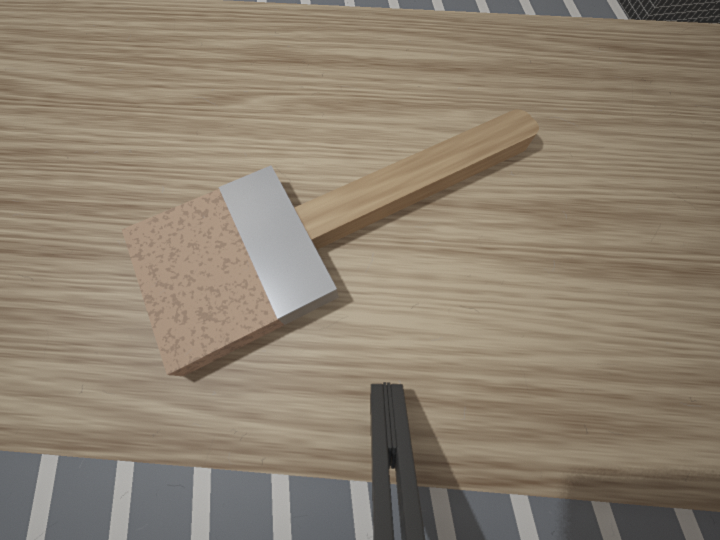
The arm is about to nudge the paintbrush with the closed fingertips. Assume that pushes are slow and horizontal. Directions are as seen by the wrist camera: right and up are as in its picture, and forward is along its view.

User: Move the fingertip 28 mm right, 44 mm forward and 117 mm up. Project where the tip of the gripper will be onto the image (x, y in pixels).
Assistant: [434, 135]

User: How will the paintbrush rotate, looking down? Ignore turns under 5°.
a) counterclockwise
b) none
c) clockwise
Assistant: a
